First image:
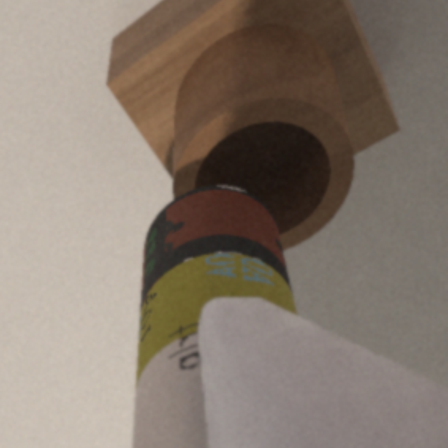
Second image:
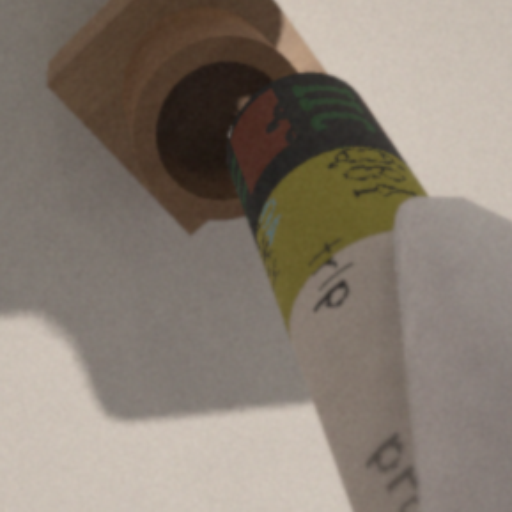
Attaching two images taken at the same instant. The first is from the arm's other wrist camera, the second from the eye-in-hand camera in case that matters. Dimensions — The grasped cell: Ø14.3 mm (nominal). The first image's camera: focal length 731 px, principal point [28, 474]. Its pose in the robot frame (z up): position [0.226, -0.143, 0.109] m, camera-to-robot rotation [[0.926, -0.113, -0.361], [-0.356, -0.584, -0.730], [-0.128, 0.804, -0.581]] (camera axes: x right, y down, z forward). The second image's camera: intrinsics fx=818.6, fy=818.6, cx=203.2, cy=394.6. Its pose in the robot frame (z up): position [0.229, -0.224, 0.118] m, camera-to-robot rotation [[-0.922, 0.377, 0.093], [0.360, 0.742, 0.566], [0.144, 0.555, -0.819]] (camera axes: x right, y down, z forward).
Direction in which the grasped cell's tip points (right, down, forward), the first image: [0.14, -0.69, 0.71]
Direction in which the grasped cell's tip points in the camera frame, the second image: [-0.16, -0.69, 0.71]
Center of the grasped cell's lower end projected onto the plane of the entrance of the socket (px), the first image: [208, 195]
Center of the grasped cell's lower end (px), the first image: [209, 249]
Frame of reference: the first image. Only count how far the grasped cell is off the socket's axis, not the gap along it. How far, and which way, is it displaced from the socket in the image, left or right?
5.8 mm left
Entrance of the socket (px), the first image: [260, 185]
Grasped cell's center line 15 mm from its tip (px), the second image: [340, 227]
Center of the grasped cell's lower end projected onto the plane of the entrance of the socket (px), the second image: [275, 114]
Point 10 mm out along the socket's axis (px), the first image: [266, 239]
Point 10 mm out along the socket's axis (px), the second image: [241, 164]
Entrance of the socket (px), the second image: [224, 133]
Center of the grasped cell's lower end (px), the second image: [298, 143]
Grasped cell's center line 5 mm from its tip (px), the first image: [211, 272]
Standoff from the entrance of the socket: 10.1 mm
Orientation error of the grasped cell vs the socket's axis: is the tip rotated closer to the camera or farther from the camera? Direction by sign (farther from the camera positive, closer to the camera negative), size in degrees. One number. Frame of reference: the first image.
10
